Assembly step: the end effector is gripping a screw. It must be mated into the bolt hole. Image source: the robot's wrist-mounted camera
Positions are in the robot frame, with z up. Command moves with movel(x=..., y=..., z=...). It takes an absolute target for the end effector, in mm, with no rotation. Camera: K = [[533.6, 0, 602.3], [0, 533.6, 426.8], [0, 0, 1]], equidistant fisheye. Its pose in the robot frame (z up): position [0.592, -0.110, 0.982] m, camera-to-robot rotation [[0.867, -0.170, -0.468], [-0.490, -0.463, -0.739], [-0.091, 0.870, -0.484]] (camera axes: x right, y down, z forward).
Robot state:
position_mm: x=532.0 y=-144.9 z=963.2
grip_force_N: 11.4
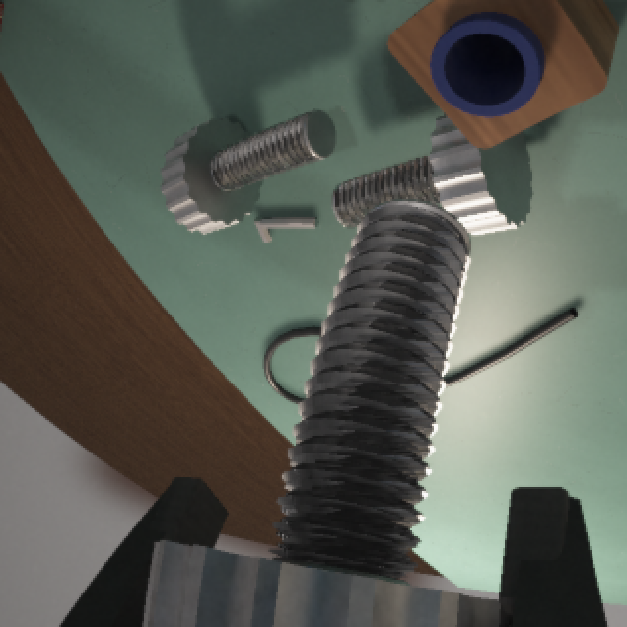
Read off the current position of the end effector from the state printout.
x=532.0 y=-144.9 z=963.2
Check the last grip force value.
11.4 N
